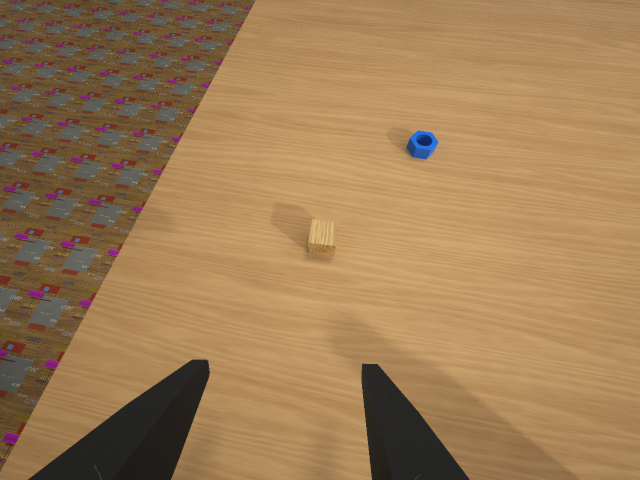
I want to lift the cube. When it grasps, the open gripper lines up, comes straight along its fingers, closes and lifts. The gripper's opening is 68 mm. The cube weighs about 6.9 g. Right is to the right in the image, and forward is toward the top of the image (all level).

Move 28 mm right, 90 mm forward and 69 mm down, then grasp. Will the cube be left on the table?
Yes

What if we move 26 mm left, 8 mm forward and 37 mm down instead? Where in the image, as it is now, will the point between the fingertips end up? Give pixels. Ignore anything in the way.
(247, 356)

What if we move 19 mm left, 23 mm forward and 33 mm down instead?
(261, 327)

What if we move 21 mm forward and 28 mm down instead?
(292, 329)

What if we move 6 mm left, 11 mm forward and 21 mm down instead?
(279, 347)

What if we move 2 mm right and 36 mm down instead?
(295, 370)

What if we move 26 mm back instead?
(281, 440)

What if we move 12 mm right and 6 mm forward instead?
(312, 353)
